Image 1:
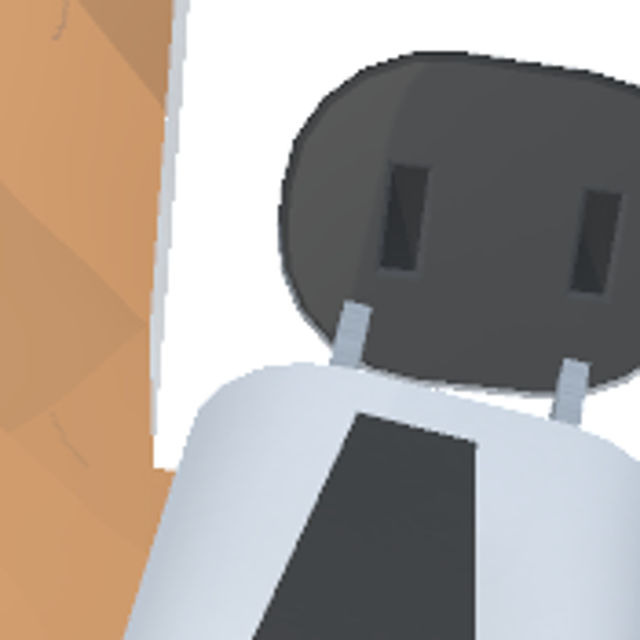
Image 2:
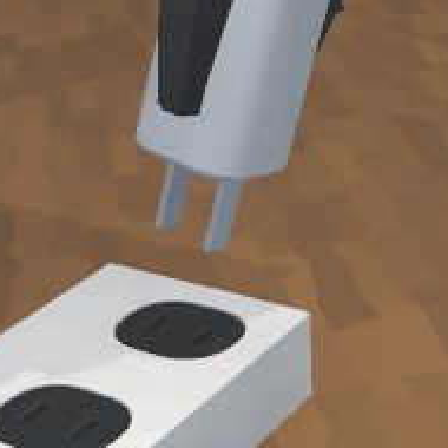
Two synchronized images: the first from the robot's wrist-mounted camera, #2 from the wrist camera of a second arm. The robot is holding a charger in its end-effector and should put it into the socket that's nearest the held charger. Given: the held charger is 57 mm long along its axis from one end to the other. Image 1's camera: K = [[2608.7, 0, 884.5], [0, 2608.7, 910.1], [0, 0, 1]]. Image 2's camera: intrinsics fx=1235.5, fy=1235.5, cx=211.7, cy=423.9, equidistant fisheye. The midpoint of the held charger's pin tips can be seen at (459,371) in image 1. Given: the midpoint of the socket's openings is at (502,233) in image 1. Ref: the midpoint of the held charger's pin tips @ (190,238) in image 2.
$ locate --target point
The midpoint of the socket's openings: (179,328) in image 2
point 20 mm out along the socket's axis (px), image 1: (541,368)
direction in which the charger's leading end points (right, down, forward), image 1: [0.02, -0.75, 0.67]
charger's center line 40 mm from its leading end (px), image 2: (235,51)
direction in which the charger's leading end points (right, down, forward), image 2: [-0.23, 0.85, 0.47]
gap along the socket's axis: 23 mm
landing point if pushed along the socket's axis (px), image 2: (198,335)
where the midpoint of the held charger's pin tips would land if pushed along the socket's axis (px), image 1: (423,216)

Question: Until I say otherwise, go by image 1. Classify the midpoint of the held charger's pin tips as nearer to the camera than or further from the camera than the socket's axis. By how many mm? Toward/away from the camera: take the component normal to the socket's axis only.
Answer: nearer, 2 mm

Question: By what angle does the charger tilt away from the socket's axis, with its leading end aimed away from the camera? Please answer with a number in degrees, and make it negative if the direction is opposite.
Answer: -8

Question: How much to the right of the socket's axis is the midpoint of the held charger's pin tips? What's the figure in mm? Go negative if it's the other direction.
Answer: -5

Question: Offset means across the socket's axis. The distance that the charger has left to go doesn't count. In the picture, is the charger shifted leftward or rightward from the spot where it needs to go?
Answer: It's shifted leftward.

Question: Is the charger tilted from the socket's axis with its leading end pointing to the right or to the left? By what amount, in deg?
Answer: right, 15°

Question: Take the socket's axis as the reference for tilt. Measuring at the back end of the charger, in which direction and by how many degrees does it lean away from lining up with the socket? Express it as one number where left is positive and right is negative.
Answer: +15°
